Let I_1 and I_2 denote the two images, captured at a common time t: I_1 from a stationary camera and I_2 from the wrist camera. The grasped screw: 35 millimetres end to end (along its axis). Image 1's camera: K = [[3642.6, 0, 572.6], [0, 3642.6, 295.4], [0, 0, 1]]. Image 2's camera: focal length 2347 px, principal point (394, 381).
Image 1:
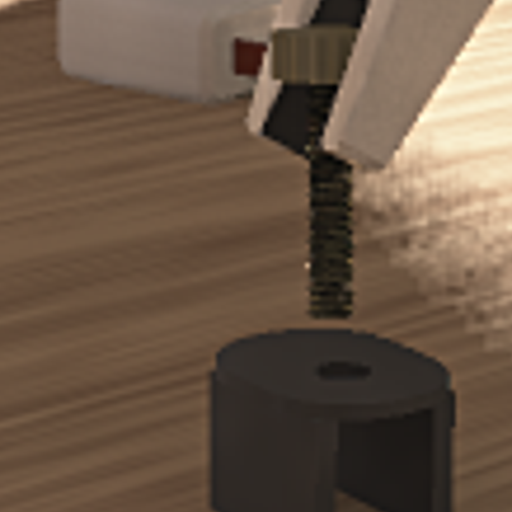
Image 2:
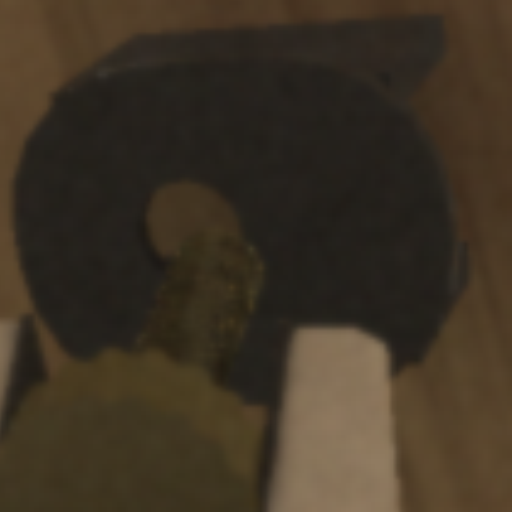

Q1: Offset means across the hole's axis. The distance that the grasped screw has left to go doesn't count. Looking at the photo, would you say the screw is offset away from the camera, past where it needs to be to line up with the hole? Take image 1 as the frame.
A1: Yes
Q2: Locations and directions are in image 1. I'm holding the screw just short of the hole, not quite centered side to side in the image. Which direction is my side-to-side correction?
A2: Rightward.
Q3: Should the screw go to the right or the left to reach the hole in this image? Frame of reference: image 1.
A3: The right
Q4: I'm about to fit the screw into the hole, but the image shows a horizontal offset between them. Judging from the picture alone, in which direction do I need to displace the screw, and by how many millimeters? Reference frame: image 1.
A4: Right, 1 mm.
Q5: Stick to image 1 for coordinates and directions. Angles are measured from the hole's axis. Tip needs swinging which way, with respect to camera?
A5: Away from the camera.
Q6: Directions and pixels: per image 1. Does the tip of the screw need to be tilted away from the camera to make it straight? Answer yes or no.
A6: yes
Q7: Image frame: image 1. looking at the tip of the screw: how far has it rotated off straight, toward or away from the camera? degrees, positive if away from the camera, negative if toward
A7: -8°
